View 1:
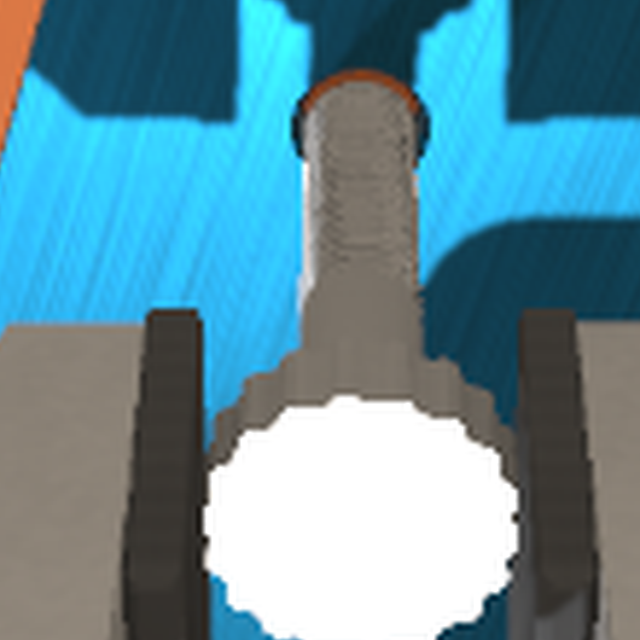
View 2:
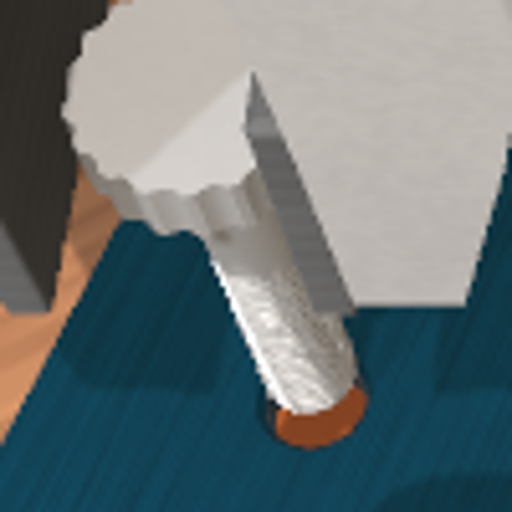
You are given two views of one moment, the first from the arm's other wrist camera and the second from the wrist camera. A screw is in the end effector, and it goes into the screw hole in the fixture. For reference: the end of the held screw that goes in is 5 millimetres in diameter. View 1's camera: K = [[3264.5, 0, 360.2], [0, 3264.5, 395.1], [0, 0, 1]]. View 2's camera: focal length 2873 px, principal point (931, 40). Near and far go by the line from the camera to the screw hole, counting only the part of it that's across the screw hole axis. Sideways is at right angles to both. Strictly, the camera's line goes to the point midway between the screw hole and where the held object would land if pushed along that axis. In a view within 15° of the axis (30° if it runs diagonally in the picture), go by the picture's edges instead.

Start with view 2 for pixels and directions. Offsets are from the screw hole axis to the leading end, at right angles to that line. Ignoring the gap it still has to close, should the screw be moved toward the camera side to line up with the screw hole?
Yes
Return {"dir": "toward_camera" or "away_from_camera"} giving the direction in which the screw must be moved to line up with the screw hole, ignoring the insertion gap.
{"dir": "toward_camera"}
